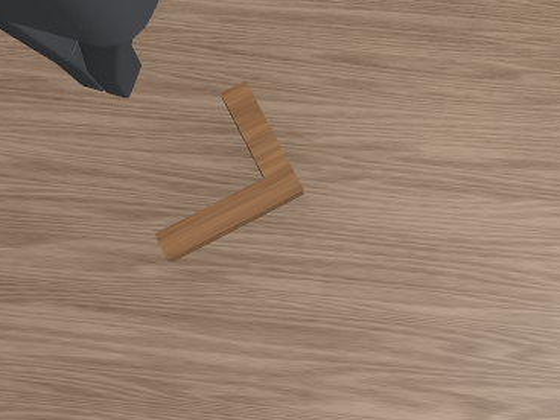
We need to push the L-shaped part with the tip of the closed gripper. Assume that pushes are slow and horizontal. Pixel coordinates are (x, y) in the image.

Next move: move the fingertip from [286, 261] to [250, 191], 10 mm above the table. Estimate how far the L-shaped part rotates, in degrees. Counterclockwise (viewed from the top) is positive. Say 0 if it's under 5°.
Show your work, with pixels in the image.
In the image, it goes mostly up.
The center of mass is at [241, 180].
The push's line passes through the center of mass.
Pushing up, through the center of mass, slides it with almost no turn.
Answer: 0
